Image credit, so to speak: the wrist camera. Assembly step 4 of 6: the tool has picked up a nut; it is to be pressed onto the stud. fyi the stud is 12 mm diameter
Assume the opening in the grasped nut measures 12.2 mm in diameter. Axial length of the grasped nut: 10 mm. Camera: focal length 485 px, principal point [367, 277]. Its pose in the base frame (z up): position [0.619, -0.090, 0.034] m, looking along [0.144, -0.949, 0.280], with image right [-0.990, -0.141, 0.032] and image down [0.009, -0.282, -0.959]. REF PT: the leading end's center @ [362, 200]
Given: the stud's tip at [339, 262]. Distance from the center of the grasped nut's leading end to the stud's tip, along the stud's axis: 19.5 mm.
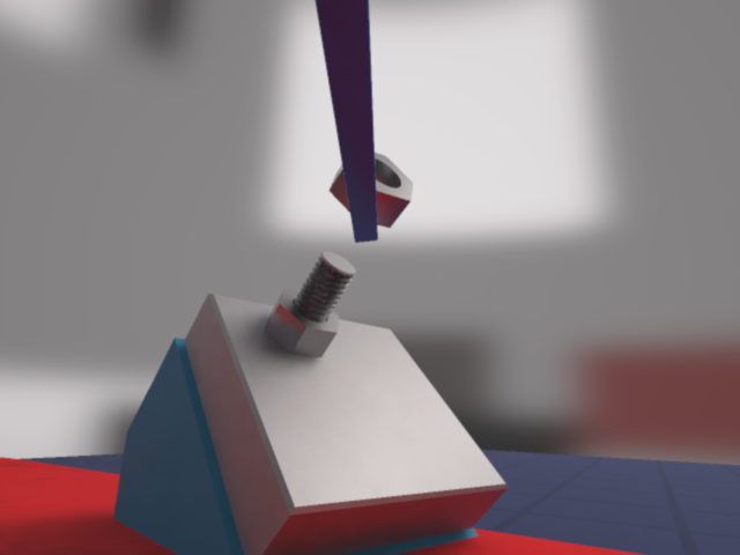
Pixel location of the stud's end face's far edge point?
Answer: [342, 256]
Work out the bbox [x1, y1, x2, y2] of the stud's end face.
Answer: [322, 250, 356, 274]
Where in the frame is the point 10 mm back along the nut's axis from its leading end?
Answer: [381, 172]
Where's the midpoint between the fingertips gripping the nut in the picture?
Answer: [362, 201]
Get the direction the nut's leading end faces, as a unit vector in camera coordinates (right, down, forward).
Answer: [-0.52, 0.65, 0.55]
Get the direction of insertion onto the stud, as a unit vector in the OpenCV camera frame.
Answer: [-0.51, 0.80, 0.32]
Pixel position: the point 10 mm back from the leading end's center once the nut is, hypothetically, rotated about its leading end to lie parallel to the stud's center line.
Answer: [381, 169]
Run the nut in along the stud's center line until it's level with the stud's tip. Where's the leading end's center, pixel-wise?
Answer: [327, 258]
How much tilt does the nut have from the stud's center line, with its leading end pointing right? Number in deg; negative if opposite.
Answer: -4
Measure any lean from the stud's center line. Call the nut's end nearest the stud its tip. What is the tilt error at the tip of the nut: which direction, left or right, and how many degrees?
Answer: Left, 4°
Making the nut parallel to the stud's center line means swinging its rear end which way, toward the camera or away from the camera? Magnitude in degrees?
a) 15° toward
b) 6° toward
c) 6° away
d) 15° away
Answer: d
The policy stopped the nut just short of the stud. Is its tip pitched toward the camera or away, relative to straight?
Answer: Its tip is pitched away from the camera.
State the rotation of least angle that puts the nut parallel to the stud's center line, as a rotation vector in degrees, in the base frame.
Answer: [13, 9, 5]
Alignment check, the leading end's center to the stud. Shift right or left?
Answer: right
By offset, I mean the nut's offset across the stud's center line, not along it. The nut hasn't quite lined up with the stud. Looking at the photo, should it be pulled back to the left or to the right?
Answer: It should be pulled back to the right.
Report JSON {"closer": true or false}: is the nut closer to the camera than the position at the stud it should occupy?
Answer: {"closer": true}
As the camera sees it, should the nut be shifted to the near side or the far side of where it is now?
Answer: the far side
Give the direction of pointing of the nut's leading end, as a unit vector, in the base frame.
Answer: [0.60, -0.63, -0.48]
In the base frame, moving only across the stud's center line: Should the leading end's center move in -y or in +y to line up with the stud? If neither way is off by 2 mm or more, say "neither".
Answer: -y
